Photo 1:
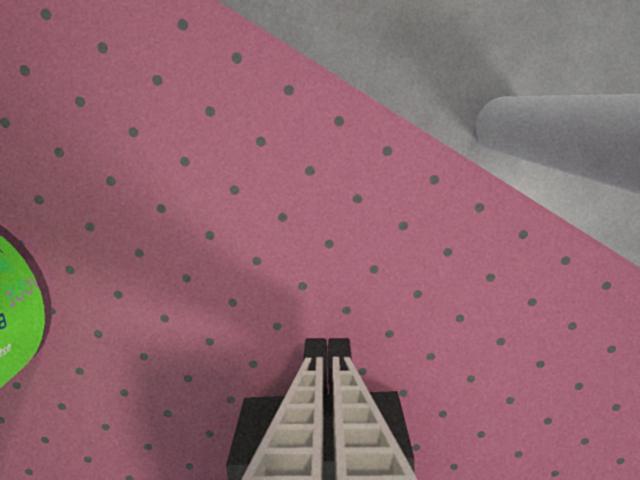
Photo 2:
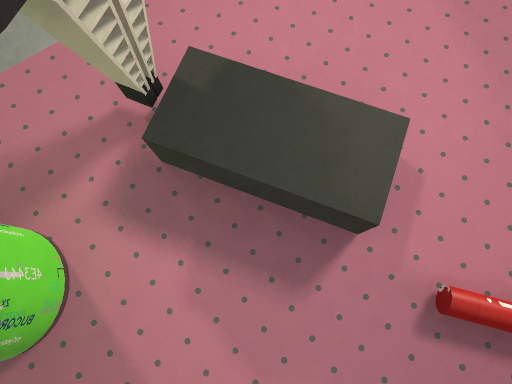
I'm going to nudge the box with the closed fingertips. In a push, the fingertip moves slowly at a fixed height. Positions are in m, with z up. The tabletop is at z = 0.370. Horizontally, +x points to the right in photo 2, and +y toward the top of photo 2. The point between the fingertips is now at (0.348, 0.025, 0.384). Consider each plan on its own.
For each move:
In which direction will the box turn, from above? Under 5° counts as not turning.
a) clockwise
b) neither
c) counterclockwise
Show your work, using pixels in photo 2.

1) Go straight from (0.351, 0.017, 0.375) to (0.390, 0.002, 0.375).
Center of mass: (274, 141)
Path: (153, 110) to (210, 130)
Looking along the push, its line passes 0.002 m right of the center of mass.
That leaves almost no lever to turn it.
Answer: b

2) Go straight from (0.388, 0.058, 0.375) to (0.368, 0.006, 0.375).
Center of mass: (274, 141)
Path: (210, 56) to (176, 125)
Looking along the push, its line passes 0.065 m right of the center of mass.
Pushing on the right turns it counterclockwise.
Answer: c

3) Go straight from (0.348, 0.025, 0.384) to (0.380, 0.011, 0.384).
Center of mass: (274, 141)
Path: (144, 92) to (192, 111)
The line of the push goes through the center of mass.
That leaves almost no lever to turn it.
Answer: b

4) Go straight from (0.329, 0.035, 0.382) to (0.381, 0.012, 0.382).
Center of mass: (274, 141)
Path: (118, 81) to (194, 112)
Looking along the push, its line passes 0.001 m left of the center of mass.
That leaves almost no lever to turn it.
Answer: b

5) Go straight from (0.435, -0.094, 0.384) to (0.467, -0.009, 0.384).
Center of mass: (274, 141)
Path: (283, 286) to (334, 141)
Looking along the push, its line passes 0.033 m right of the center of mass.
Pushing on the right turns it counterclockwise.
Answer: c
